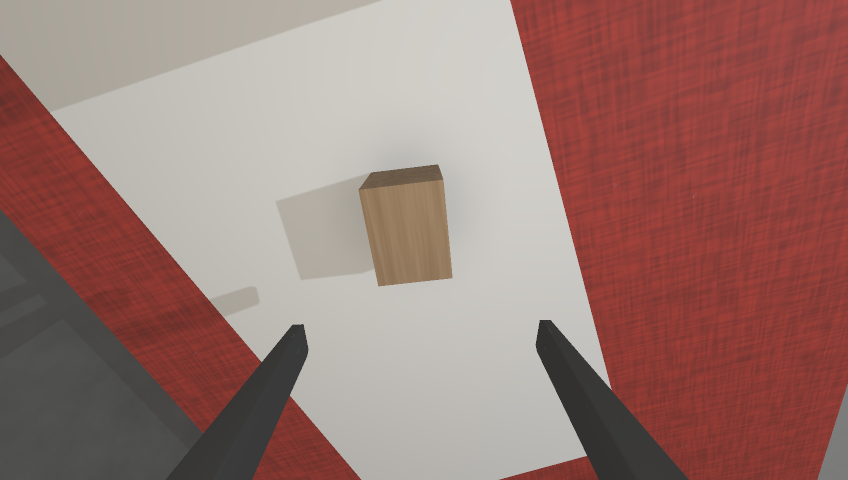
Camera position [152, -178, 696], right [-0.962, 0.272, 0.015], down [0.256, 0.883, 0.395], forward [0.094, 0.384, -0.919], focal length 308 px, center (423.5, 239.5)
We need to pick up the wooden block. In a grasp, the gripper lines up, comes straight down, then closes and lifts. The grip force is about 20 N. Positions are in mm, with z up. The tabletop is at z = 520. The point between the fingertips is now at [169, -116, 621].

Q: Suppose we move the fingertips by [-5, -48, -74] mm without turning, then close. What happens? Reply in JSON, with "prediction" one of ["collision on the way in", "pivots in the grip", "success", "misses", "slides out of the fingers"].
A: {"prediction": "misses"}

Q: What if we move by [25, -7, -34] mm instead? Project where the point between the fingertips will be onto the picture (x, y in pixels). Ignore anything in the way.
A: [357, 279]

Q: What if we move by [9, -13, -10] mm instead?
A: [384, 287]

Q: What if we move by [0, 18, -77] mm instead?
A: [429, 266]
